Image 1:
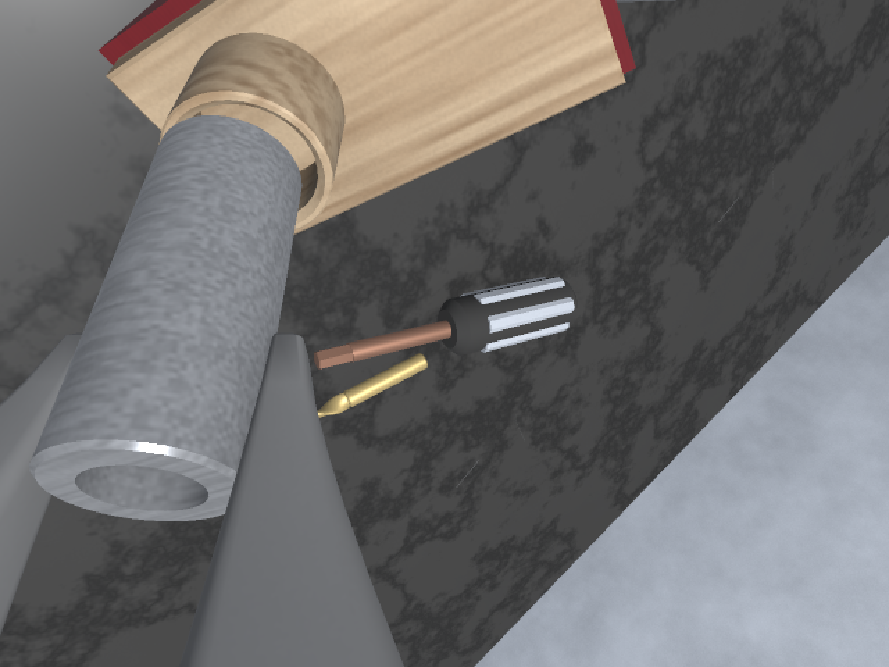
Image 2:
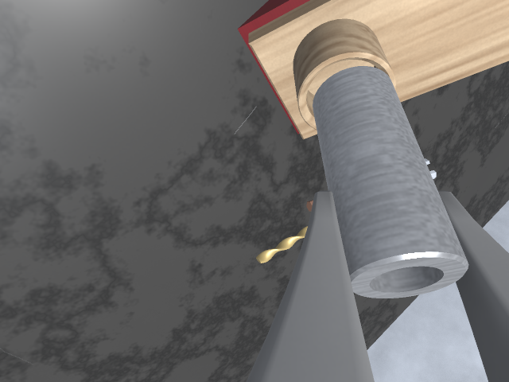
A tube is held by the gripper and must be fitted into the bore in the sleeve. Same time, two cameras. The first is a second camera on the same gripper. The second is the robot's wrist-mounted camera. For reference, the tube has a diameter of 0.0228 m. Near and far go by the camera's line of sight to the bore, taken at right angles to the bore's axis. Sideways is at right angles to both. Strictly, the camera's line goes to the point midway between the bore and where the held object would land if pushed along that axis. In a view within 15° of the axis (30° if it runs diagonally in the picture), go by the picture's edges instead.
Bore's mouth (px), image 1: (248, 171)
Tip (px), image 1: (231, 175)
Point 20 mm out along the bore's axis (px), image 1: (221, 248)
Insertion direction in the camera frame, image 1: [0.00, -0.77, 0.64]
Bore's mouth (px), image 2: (345, 98)
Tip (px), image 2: (352, 100)
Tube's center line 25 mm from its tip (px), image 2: (372, 167)
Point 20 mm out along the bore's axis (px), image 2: (358, 142)
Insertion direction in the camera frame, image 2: [0.00, -0.77, 0.64]
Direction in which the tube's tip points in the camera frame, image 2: [-0.03, -0.81, 0.58]
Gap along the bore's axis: 7 mm
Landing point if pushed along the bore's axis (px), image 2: (348, 86)
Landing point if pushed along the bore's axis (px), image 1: (240, 151)

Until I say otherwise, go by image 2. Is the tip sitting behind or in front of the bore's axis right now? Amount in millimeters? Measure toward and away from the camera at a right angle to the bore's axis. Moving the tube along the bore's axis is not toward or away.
4 mm in front

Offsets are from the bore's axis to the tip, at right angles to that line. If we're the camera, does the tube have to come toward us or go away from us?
away from us

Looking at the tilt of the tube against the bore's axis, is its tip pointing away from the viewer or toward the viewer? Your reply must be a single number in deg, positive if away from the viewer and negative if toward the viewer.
-4
